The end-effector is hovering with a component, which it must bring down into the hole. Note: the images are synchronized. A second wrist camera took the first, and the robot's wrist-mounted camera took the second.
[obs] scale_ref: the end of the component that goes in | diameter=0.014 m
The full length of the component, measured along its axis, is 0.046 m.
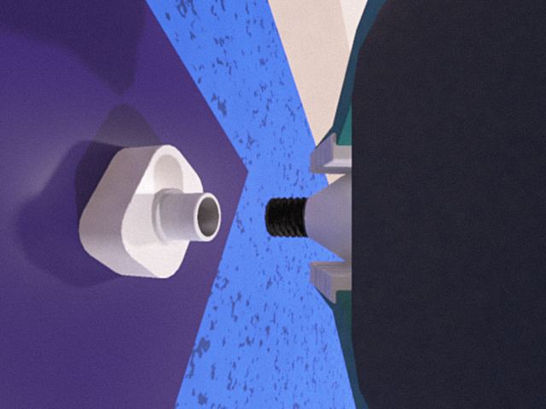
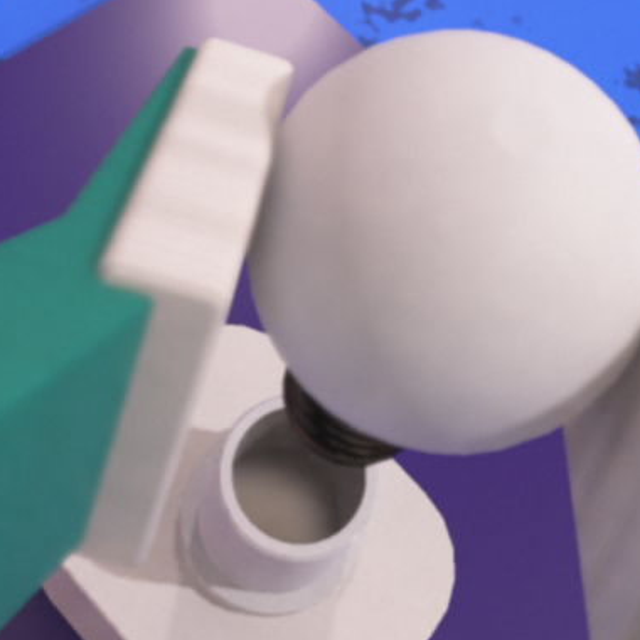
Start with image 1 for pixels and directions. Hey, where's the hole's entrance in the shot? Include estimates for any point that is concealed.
(208, 216)
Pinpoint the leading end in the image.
(272, 217)
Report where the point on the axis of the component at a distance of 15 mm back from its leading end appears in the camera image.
(314, 217)
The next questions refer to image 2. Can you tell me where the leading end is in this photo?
(353, 393)
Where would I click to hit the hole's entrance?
(299, 473)
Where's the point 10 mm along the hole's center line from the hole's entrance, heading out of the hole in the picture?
(319, 442)
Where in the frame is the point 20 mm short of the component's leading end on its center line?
(411, 303)
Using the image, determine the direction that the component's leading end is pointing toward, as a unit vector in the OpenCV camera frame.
[-0.27, 0.57, 0.77]
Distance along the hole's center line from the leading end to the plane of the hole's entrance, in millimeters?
25.9 mm
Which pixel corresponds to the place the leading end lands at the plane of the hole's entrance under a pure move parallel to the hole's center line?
(298, 480)
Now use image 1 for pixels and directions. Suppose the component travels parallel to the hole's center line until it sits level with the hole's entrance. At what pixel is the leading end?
(207, 216)
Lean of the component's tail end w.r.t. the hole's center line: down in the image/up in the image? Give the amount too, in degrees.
0°
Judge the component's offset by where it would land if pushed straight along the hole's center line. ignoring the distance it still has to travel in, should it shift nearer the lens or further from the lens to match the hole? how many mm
further from the lens, 0.8 mm
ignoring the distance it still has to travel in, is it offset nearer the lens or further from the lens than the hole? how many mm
nearer the lens, 0.8 mm
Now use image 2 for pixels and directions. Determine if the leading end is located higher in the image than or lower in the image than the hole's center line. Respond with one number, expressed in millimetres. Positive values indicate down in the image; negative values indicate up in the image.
0.7
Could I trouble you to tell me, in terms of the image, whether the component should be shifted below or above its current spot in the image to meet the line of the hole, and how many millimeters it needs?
Above, 0.7 mm
